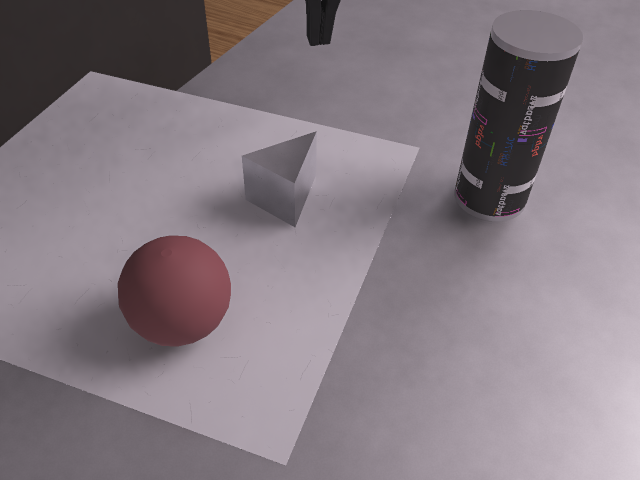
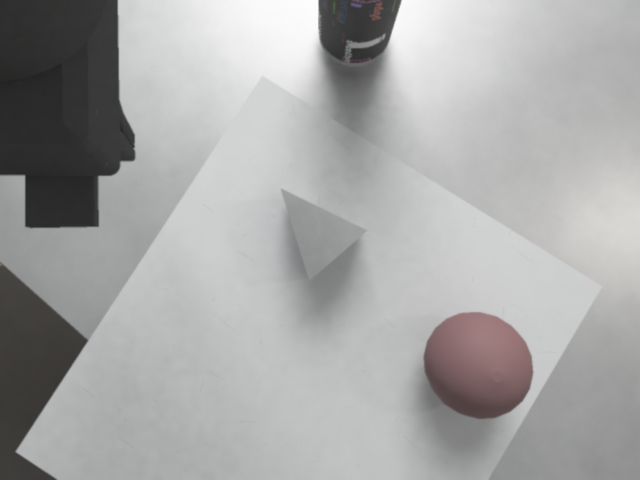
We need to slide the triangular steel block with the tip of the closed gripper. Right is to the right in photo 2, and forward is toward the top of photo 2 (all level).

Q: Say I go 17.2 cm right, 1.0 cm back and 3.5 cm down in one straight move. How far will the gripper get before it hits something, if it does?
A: All the way
